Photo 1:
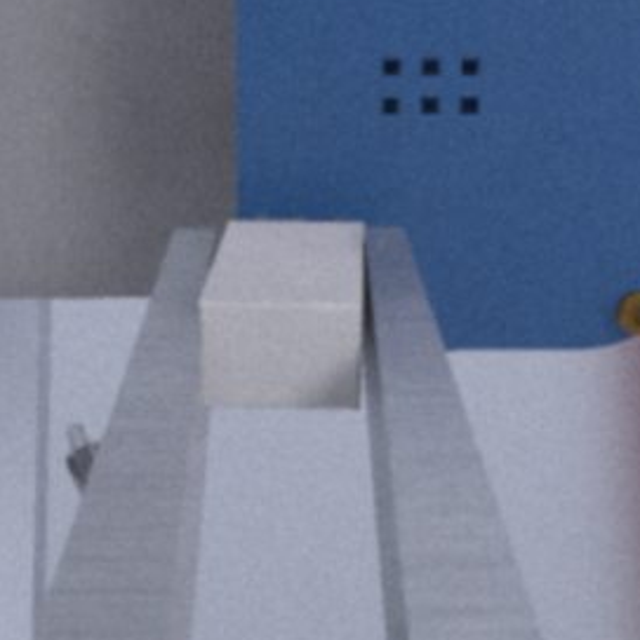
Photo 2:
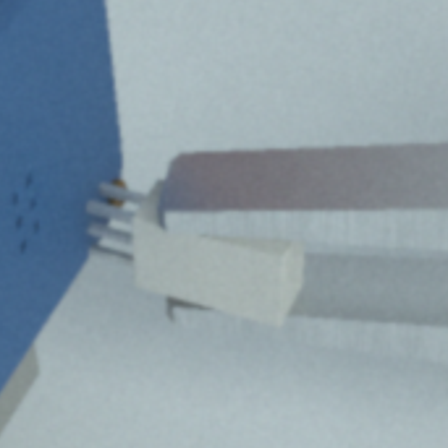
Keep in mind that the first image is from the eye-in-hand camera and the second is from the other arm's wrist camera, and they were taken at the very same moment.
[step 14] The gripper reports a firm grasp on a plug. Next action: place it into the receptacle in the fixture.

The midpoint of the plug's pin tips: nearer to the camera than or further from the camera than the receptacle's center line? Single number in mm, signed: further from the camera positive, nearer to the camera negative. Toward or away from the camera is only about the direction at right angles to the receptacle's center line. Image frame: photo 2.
26

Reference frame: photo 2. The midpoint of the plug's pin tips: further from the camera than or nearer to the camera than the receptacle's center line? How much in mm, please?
26 mm further

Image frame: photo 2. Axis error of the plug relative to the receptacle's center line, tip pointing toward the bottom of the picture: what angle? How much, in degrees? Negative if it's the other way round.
-3

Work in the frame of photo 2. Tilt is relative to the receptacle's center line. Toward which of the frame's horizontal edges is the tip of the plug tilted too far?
Toward the top edge

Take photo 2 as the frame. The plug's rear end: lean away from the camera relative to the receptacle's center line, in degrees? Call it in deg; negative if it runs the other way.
2

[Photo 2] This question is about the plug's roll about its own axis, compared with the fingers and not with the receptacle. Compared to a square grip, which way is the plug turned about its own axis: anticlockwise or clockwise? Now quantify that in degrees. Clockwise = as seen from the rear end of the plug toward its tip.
0°

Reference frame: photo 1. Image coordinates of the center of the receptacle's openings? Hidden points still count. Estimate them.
x=430, y=88

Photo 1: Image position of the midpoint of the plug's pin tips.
x=300, y=240

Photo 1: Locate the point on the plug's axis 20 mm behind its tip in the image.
x=290, y=295

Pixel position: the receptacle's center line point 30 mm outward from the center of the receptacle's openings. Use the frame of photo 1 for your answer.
x=461, y=144

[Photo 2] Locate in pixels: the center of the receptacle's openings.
x=27, y=213

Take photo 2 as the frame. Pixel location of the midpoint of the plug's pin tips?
x=95, y=218

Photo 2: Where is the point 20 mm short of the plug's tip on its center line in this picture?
x=200, y=247

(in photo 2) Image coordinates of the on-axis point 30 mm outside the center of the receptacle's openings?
x=197, y=251

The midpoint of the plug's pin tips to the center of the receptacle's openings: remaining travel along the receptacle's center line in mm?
2 mm

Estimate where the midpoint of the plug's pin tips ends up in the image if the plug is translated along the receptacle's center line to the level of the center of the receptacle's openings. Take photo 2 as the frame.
x=88, y=217

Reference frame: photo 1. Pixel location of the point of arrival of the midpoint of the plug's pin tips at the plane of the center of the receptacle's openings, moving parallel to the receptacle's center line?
x=300, y=237
